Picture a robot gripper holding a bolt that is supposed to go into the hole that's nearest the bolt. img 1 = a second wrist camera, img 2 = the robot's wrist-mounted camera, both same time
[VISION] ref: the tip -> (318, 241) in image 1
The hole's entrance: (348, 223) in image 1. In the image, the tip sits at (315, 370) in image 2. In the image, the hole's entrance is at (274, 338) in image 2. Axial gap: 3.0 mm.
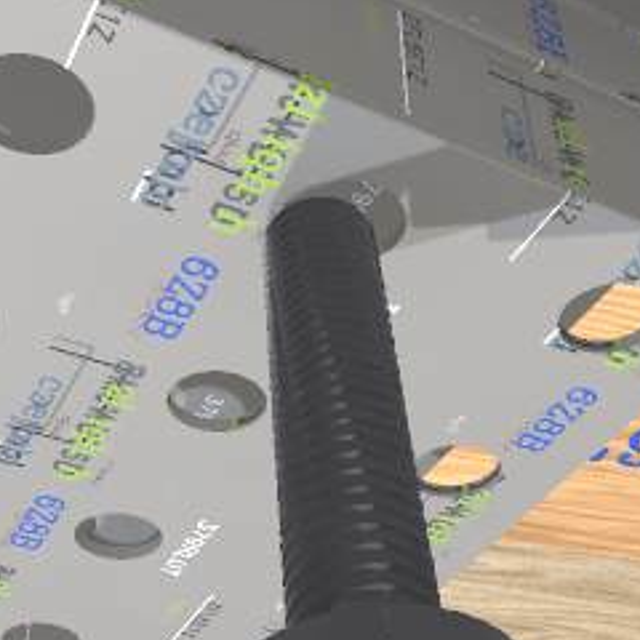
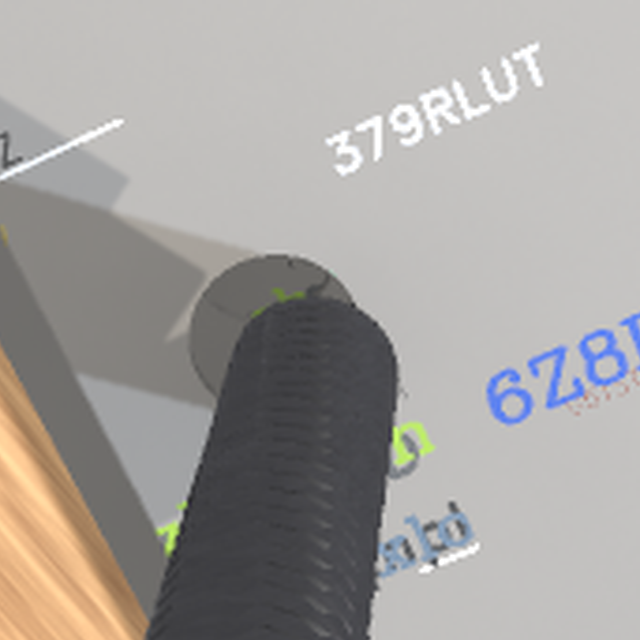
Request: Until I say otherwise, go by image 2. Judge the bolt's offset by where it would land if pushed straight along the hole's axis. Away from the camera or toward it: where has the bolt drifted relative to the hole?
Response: Away from it
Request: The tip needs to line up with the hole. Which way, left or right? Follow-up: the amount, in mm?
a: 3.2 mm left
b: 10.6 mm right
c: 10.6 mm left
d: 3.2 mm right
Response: a
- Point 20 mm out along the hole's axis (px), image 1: (352, 331)
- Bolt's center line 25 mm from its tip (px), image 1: (332, 356)
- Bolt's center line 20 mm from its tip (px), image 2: (293, 474)
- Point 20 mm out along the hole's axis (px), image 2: (286, 415)
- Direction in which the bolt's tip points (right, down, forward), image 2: [0.16, -0.49, 0.86]
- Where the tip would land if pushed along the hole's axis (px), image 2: (313, 359)
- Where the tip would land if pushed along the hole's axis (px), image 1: (318, 226)
